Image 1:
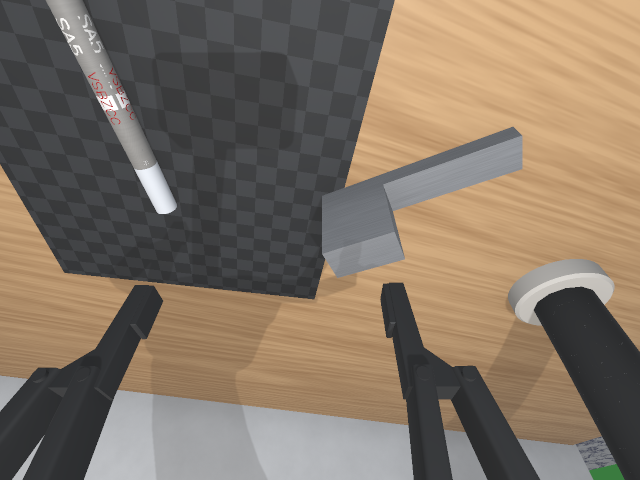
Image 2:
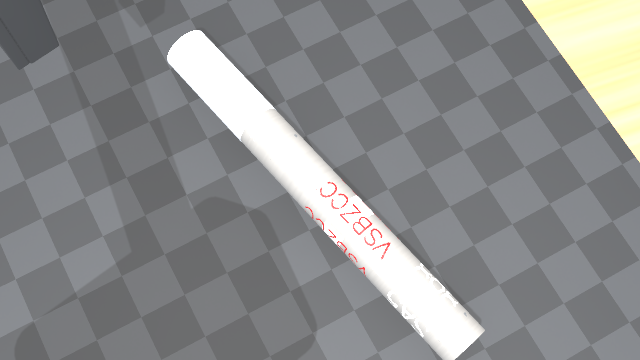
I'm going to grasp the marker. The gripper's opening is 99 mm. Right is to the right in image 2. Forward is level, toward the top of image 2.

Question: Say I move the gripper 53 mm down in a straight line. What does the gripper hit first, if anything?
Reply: Nothing
